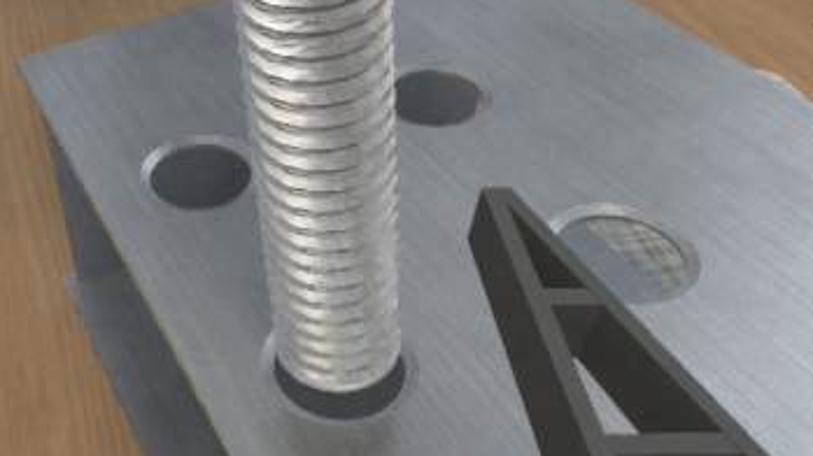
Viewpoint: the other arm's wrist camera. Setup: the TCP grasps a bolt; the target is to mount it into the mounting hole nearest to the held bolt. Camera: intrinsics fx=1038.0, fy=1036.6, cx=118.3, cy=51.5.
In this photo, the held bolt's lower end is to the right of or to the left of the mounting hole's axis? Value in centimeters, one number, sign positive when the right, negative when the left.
-0.02
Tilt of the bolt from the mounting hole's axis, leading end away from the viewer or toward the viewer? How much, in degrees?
Away, 1.3°
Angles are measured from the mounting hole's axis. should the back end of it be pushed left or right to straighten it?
right
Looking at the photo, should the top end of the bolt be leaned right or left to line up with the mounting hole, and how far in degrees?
Right, 1.9°
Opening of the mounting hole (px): (338, 362)
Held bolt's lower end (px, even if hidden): (336, 344)
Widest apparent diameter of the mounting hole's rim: 133 px
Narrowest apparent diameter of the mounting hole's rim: 101 px
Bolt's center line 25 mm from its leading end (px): (328, 228)
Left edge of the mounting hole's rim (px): (273, 359)
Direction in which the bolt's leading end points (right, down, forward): [0.16, 0.83, 0.54]
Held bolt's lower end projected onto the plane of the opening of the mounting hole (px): (337, 362)
